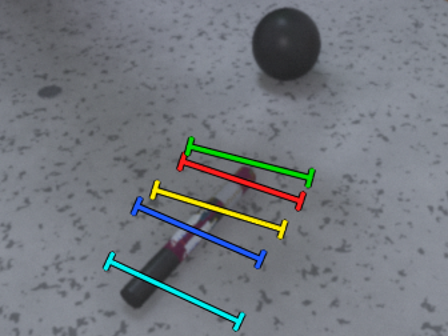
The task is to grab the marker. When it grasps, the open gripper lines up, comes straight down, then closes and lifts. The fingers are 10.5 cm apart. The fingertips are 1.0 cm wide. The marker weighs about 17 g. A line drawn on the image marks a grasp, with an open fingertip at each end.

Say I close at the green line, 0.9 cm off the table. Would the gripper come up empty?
Yes
